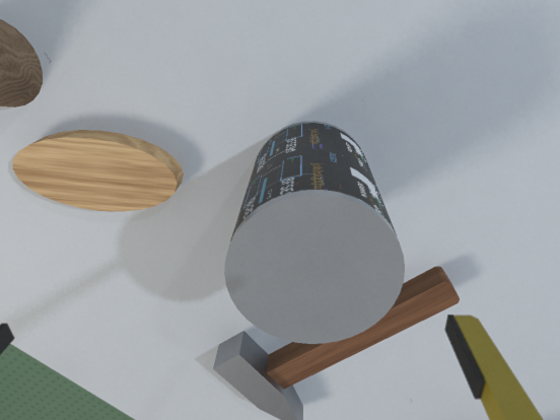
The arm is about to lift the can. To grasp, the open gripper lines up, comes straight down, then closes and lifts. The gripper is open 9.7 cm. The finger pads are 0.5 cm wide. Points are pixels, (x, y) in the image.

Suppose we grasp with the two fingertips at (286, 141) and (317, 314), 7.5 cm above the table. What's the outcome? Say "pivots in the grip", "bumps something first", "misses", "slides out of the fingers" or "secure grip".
secure grip
